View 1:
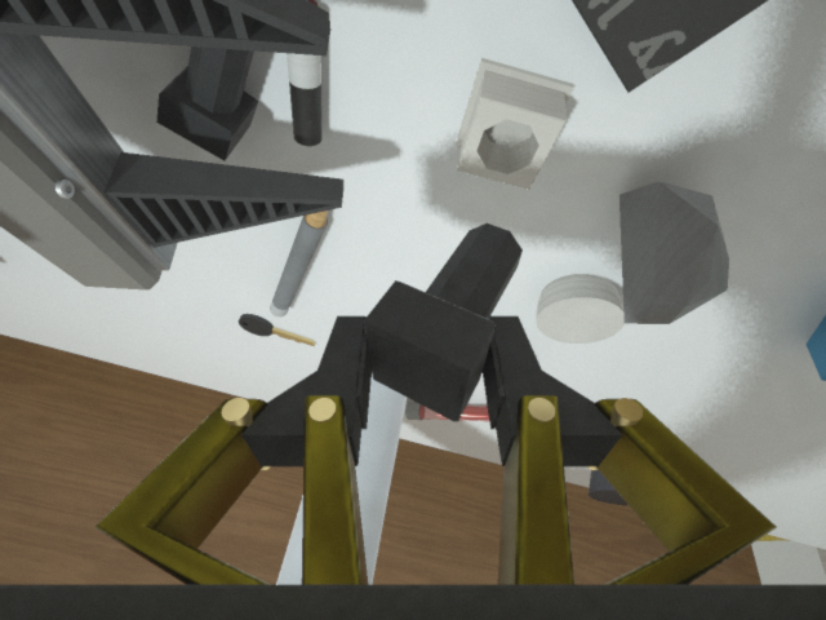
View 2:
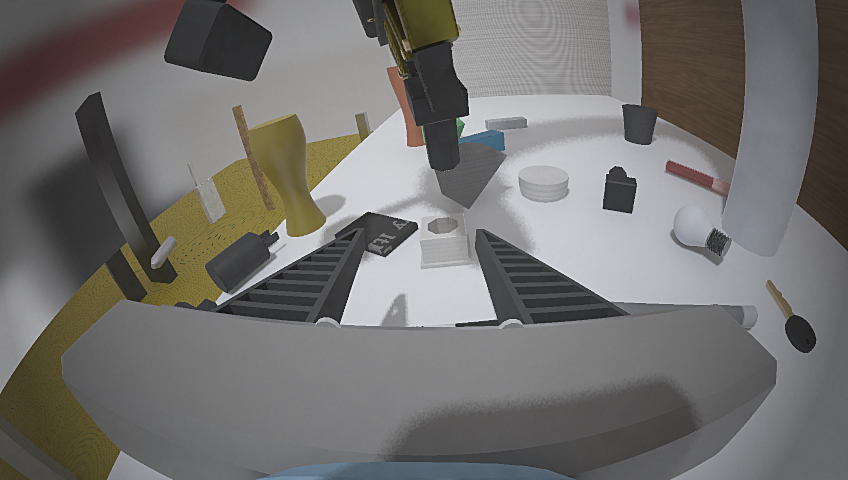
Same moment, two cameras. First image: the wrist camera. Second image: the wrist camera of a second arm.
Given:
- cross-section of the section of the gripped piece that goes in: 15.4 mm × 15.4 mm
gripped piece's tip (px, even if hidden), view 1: (494, 247)
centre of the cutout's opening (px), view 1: (507, 148)
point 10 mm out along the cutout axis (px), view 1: (505, 168)
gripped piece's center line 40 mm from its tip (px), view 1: (424, 358)
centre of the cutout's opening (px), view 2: (442, 225)
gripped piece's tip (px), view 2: (444, 161)
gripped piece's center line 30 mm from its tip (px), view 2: (437, 112)
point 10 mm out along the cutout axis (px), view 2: (440, 210)
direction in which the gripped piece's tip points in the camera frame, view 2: [0.14, 0.60, 0.79]
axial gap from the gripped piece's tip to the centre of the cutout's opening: 38.1 mm
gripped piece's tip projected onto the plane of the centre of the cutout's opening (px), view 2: (452, 224)
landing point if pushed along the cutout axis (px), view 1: (501, 163)

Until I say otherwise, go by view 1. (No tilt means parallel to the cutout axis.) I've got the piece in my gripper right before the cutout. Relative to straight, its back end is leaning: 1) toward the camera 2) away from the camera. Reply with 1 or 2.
1

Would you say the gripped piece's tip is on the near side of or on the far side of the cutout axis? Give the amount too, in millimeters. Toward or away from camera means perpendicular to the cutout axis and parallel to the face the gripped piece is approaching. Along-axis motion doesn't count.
far side, 5.3 mm

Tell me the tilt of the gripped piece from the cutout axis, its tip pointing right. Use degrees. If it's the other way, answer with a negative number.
+19

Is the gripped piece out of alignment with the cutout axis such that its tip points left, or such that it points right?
right

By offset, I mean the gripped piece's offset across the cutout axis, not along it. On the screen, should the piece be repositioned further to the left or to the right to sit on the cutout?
It should be repositioned further to the right.
